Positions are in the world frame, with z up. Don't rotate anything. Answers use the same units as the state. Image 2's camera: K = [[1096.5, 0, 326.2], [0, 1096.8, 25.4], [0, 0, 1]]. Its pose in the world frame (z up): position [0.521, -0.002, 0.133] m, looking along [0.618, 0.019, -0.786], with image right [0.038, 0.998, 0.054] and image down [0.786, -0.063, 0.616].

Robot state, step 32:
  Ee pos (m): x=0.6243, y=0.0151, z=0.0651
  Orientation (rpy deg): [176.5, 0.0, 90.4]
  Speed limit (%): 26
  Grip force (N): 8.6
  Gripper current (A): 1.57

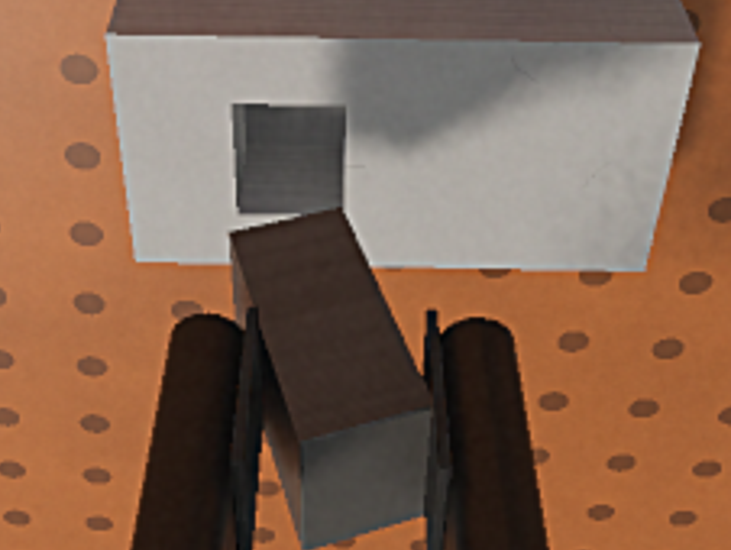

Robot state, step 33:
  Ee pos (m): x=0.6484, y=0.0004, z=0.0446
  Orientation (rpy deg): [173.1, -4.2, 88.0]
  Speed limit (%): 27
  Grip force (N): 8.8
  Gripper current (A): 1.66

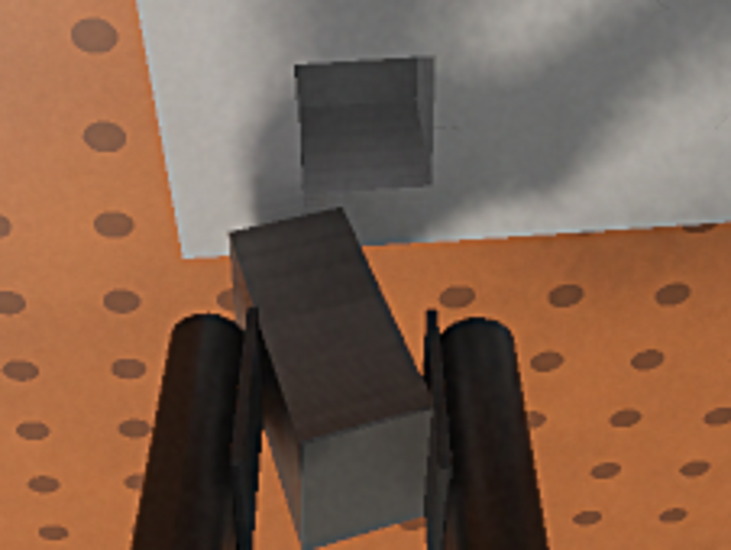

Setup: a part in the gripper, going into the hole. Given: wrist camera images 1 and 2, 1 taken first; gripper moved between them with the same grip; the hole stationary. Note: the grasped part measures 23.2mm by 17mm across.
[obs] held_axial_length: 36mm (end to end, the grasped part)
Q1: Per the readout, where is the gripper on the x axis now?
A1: 0.6484 m
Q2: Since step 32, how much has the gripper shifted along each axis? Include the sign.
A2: x=0.0241, y=-0.0147, z=-0.0205
